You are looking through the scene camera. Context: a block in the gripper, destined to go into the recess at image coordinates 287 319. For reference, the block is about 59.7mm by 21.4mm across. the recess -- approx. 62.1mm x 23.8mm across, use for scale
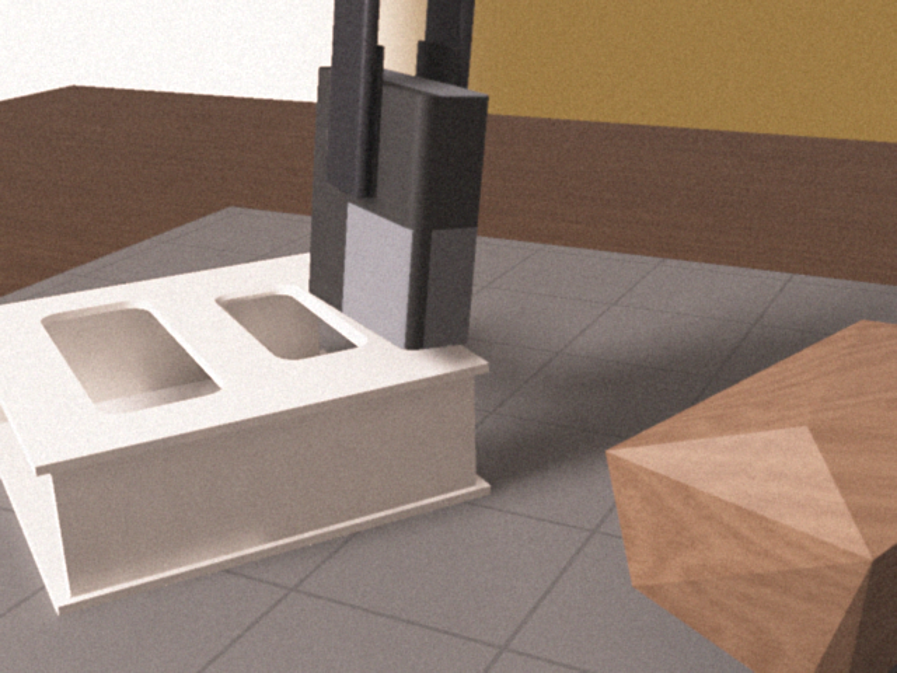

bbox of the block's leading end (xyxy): [303, 284, 473, 352]
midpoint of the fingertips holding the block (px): (392, 189)
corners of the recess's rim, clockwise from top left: (216, 297), (287, 284), (366, 343), (287, 360)
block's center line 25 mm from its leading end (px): (389, 229)
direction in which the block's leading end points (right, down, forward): [-0.08, 0.95, 0.31]
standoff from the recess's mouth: 7.0 mm
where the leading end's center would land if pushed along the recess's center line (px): (385, 338)
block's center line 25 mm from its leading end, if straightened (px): (380, 230)
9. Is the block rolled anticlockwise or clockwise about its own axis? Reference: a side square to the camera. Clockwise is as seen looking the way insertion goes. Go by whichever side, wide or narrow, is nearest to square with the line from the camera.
anticlockwise
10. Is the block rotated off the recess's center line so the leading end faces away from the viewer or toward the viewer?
toward
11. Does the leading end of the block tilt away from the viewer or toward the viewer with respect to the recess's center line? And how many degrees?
toward, 2°
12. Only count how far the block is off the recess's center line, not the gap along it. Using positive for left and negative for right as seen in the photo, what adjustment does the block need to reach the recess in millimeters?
+28.2 mm
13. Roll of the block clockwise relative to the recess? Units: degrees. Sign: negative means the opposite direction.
-4
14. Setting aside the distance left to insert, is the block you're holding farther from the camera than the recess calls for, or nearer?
Nearer
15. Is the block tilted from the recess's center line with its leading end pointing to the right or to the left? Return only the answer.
left
